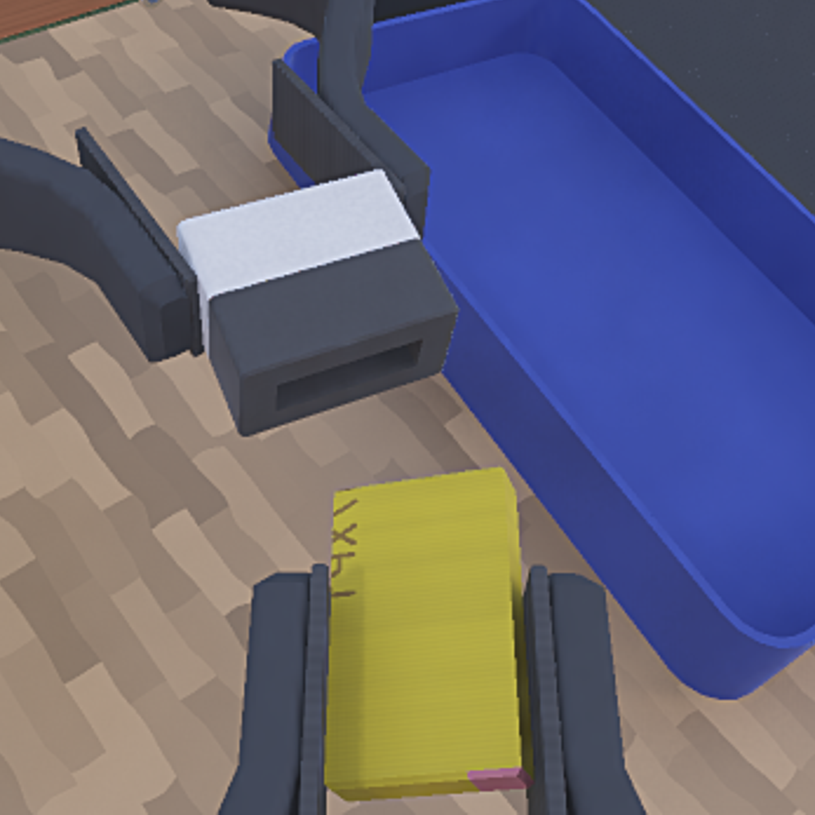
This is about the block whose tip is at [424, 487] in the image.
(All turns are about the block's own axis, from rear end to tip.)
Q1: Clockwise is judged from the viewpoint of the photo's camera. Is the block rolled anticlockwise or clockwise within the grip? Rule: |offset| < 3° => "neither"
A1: Anticlockwise
